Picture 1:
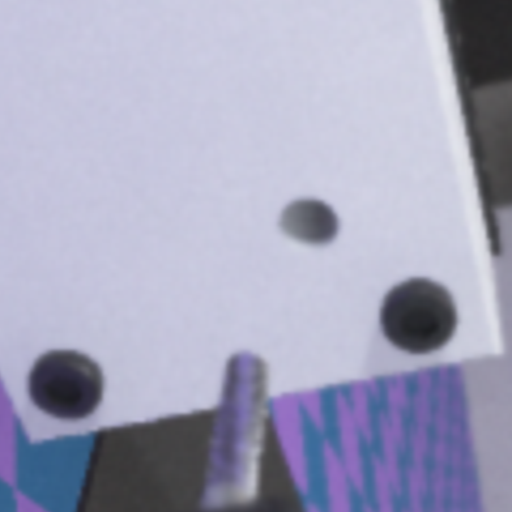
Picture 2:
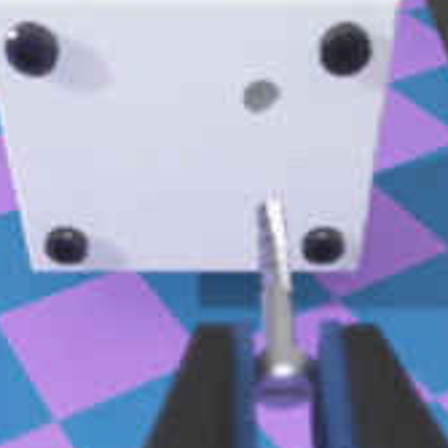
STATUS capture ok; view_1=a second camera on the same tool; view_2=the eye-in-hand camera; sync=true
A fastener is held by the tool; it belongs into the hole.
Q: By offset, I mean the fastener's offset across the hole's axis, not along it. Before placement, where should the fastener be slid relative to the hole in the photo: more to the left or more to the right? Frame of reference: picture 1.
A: It should be slid more to the right.

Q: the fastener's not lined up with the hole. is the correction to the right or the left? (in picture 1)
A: to the right

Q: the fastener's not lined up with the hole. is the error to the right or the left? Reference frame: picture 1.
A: to the left

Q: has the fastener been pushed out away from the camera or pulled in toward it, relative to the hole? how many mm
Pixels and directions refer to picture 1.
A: pushed out away from the camera, 1.6 mm
